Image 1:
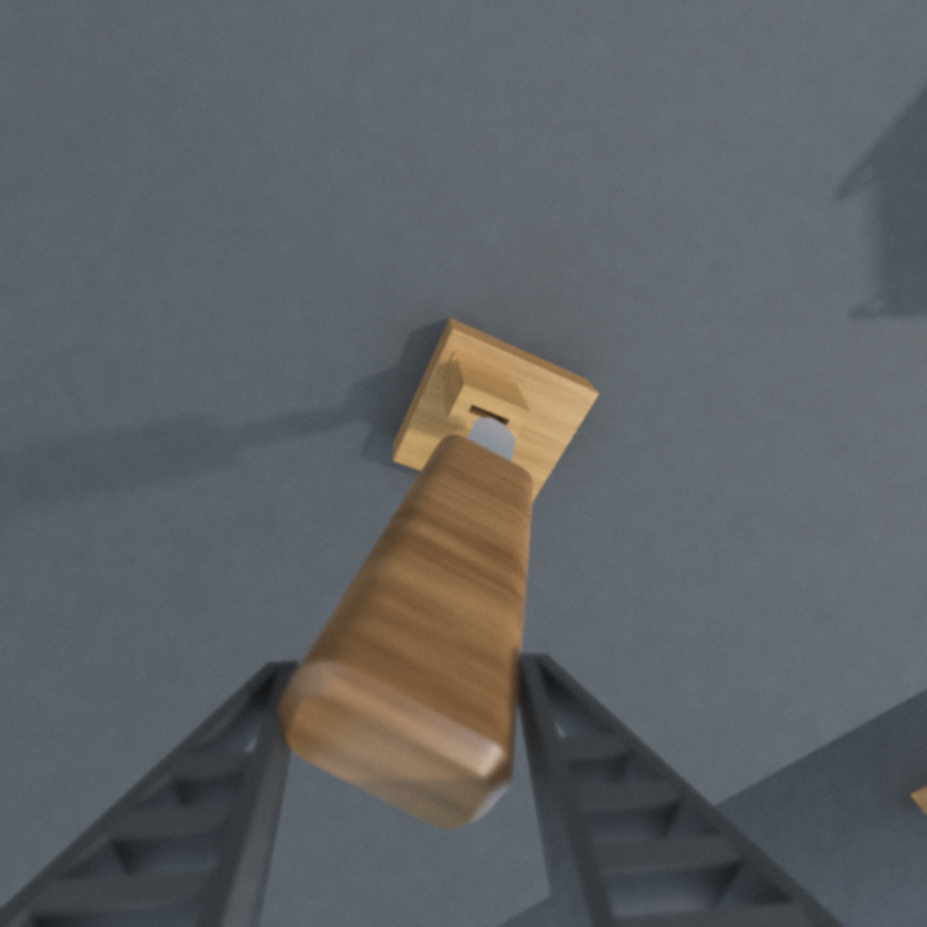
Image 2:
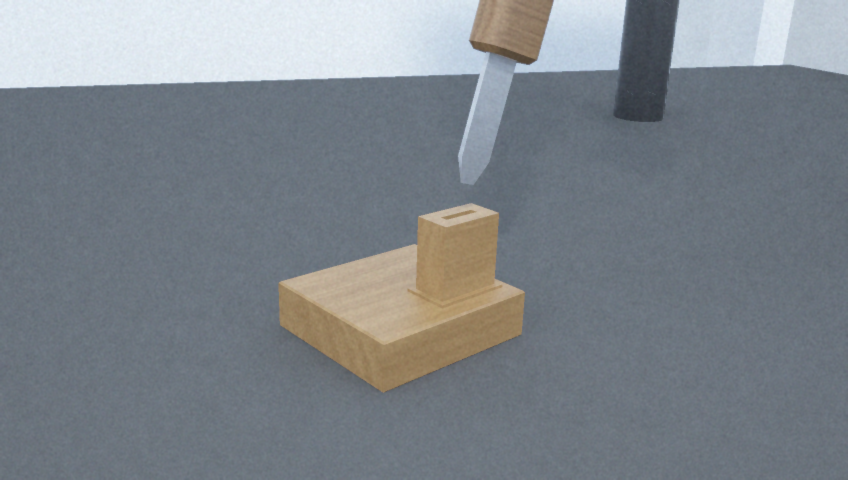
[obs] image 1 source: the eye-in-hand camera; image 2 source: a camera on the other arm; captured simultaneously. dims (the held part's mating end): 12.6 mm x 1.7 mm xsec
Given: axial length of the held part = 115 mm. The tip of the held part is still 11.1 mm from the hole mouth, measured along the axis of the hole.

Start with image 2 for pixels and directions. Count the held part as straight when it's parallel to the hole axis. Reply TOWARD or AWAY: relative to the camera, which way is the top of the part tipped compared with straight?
AWAY
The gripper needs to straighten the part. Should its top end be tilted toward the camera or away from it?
toward
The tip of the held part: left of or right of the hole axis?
Right
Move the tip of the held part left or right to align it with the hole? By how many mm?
Left, 2.1 mm
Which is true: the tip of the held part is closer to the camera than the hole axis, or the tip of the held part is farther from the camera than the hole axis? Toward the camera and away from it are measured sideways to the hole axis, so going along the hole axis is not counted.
Closer
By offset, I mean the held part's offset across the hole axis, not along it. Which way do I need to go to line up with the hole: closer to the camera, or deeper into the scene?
Deeper into the scene.
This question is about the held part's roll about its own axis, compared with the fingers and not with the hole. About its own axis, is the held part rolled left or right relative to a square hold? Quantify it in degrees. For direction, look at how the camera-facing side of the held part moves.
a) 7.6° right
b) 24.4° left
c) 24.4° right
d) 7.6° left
b
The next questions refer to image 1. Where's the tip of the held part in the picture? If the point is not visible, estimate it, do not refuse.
x=497, y=422
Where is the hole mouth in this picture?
x=489, y=415
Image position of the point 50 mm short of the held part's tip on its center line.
x=475, y=489
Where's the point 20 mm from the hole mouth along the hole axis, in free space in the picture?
x=498, y=444
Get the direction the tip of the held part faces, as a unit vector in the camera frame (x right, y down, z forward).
[0.16, -0.34, 0.93]
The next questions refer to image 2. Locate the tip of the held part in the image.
x=467, y=183
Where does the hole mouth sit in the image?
x=459, y=214
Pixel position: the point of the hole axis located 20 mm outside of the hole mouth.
x=462, y=154
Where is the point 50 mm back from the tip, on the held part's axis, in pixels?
x=509, y=26
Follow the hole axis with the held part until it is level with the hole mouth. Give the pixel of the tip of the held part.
x=465, y=216
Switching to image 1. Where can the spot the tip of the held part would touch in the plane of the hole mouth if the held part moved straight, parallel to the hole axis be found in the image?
x=492, y=408
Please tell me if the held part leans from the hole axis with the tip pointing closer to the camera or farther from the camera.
Farther
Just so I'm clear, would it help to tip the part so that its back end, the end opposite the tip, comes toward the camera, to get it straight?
No
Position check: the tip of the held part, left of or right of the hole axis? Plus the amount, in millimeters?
Right, 1.9 mm
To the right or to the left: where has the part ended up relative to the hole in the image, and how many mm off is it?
To the right, 1.9 mm
